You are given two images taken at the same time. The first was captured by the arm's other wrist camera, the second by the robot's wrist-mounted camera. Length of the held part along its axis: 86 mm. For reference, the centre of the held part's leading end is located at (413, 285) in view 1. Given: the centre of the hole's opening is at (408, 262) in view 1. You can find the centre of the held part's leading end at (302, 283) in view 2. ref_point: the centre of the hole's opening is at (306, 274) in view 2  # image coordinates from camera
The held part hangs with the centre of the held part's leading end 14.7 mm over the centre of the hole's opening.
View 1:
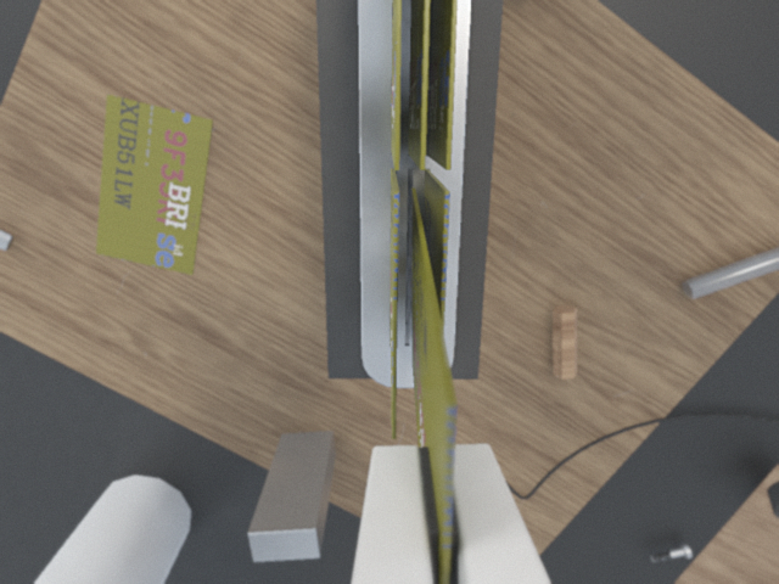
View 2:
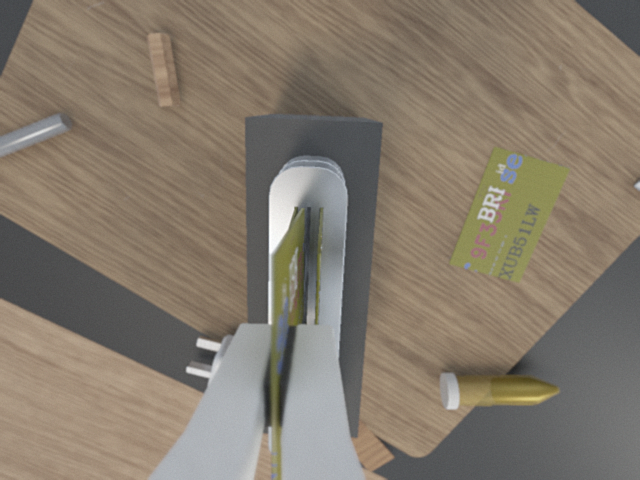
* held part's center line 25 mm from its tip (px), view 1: (418, 331)
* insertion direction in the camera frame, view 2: [0.02, -0.30, 0.96]
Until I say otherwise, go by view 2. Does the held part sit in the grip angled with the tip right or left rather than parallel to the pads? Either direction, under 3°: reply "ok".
ok
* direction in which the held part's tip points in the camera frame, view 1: [0.00, -0.44, 0.90]
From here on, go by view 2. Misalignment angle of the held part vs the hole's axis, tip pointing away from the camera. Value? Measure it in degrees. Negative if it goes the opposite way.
8
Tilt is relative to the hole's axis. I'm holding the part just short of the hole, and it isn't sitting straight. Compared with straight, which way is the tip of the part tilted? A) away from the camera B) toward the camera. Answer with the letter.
A
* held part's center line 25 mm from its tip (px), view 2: (298, 304)
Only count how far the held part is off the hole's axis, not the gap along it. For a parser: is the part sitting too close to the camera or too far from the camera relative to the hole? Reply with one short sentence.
It is too close to the camera.
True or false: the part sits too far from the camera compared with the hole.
False
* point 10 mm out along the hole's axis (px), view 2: (305, 285)
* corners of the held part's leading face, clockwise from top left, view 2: (301, 211), (304, 211), (303, 351), (301, 350)
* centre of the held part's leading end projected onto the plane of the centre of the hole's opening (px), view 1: (411, 270)
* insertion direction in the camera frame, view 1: [0.00, -0.30, 0.95]
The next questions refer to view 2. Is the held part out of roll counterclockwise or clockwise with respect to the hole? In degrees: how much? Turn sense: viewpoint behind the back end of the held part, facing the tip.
2° counterclockwise
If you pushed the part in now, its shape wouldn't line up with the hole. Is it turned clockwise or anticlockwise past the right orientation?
It's turned anticlockwise past it.
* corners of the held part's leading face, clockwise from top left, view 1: (411, 193), (415, 193), (415, 363), (412, 363)
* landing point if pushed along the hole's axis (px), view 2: (304, 268)
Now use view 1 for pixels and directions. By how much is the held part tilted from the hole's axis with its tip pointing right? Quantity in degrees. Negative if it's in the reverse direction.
1
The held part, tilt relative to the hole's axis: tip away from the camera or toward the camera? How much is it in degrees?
8° toward
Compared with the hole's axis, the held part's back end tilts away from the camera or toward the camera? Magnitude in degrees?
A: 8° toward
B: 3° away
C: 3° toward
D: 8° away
D
